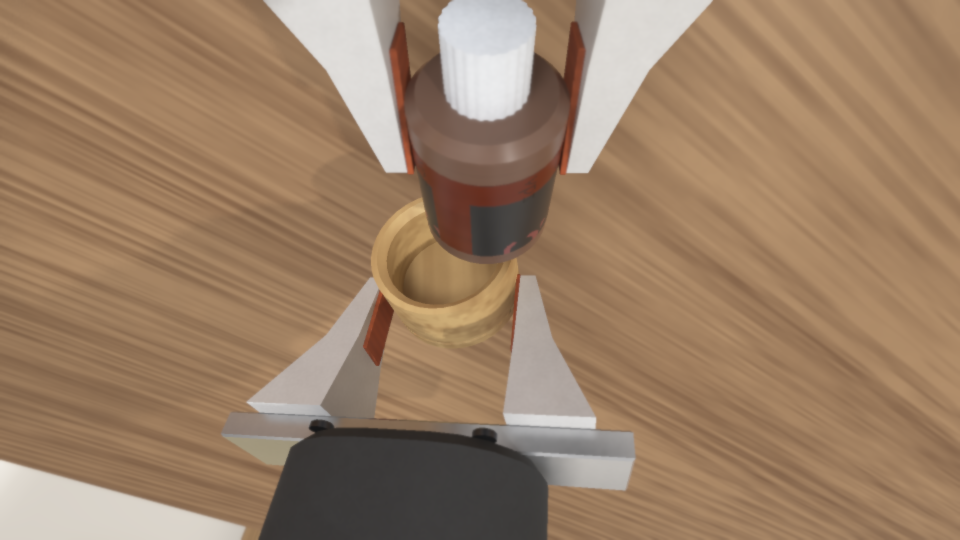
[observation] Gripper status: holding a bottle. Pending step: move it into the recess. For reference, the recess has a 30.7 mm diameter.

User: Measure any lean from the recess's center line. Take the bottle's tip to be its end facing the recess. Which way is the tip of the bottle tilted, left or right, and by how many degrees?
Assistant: Left, 7 degrees
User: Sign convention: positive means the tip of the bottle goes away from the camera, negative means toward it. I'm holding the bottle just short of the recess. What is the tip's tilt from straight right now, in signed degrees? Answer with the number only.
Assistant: 6
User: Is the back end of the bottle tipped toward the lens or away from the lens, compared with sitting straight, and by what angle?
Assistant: Toward the lens, 6°
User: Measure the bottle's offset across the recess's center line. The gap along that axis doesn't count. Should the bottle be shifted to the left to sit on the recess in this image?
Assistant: Yes
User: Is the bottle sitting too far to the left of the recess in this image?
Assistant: No
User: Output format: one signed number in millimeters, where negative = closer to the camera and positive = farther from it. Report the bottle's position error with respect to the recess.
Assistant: -3.8
